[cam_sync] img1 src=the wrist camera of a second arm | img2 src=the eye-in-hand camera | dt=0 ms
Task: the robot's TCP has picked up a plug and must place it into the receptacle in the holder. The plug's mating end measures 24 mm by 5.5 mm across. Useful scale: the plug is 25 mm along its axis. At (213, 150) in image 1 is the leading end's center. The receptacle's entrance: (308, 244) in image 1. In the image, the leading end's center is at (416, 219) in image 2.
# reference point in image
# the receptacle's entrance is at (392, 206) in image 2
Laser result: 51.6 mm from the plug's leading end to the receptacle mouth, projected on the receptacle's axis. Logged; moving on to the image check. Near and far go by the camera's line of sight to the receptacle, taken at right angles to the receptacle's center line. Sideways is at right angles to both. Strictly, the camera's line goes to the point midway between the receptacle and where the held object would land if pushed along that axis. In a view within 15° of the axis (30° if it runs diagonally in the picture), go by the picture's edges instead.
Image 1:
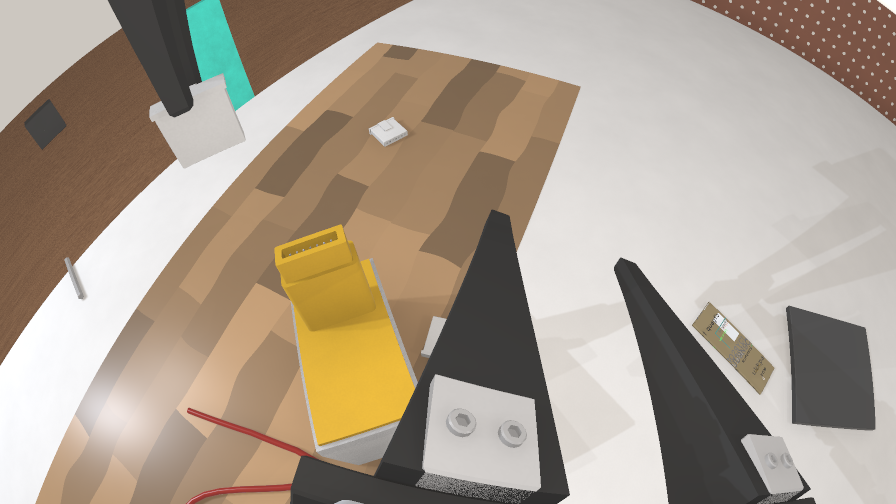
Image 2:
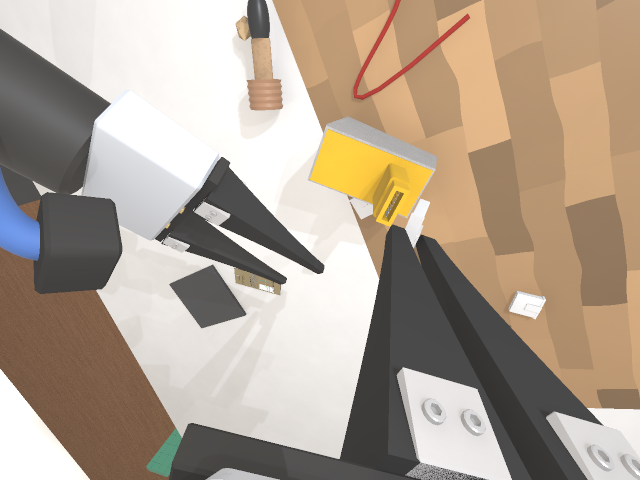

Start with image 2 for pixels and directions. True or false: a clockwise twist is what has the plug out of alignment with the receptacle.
False

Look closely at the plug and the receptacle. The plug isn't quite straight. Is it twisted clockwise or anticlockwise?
anticlockwise

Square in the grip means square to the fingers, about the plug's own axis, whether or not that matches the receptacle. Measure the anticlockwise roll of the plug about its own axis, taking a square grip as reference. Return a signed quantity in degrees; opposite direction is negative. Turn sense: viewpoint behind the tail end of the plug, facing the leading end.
+8

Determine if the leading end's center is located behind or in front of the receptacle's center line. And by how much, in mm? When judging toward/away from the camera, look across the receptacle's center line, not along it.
in front, 14 mm

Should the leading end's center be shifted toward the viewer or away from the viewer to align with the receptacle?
away

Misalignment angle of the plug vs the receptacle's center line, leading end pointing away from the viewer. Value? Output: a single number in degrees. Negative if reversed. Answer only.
+9

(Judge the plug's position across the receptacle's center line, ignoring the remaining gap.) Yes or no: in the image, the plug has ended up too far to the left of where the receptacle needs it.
No

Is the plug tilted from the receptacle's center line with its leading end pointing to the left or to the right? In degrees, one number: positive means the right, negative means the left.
+16

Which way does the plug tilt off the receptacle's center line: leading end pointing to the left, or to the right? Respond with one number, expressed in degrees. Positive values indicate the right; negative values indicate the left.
+16
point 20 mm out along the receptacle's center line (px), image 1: (291, 206)
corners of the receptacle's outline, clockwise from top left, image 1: (281, 249), (335, 230), (338, 239), (281, 258)
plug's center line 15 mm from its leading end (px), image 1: (197, 118)
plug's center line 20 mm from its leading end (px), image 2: (409, 235)
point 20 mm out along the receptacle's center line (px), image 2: (394, 219)
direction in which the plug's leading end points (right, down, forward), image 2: [0.42, -0.43, 0.80]
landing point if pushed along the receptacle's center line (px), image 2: (406, 184)
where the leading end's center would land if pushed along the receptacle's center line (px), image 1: (267, 256)
